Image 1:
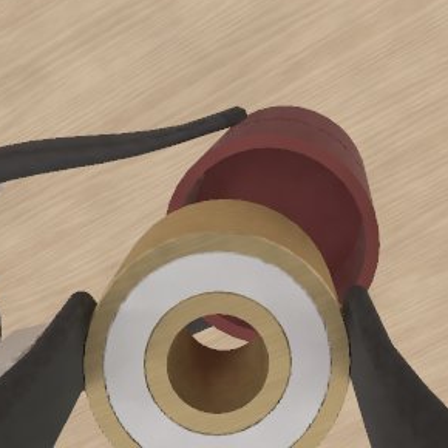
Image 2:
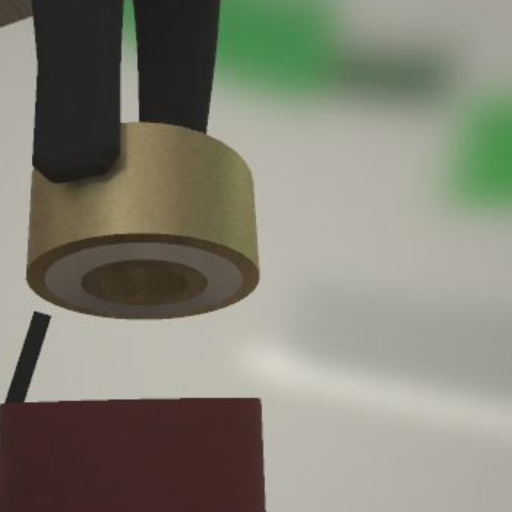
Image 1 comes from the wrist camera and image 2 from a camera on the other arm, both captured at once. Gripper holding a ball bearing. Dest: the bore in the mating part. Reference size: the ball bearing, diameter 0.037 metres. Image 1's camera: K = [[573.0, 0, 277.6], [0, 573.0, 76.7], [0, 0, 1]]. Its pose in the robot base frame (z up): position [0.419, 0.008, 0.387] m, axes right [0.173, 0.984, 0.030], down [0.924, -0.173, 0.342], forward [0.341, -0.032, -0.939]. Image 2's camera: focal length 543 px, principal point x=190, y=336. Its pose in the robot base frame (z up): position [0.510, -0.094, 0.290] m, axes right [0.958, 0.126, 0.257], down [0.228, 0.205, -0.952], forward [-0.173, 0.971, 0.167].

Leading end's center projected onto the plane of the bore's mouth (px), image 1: x=241, y=263
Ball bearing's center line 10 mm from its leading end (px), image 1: x=221, y=338
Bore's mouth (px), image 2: x=133, y=402
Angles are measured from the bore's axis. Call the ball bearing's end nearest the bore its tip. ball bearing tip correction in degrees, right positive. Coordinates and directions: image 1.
6
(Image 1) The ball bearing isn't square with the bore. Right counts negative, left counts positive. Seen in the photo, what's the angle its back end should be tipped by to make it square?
6°
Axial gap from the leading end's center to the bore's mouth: 18.6 mm
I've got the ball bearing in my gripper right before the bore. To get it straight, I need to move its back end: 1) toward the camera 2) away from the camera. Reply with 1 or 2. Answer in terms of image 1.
2
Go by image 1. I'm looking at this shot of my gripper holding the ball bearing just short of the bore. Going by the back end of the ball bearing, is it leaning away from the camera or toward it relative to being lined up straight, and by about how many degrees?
Toward the camera, 5°
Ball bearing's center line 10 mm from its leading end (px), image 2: x=144, y=229
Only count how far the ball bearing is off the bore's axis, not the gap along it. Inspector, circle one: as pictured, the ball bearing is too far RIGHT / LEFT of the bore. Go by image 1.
Left
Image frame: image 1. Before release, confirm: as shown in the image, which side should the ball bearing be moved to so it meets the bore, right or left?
Right
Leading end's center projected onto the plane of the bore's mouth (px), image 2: x=146, y=400
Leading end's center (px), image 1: x=224, y=308
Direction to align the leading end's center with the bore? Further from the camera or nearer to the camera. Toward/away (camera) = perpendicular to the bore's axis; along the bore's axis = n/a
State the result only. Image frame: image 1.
Nearer
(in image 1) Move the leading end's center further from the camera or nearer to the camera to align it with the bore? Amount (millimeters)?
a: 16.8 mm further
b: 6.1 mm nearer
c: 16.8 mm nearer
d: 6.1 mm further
b
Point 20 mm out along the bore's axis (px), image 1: x=256, y=287
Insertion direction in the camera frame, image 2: [0.02, 0.99, -0.14]
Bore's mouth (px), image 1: x=269, y=241
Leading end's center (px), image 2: x=144, y=285
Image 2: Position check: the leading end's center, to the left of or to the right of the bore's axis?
Right
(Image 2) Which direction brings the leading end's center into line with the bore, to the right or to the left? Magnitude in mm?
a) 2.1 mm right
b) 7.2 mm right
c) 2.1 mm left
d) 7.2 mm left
c
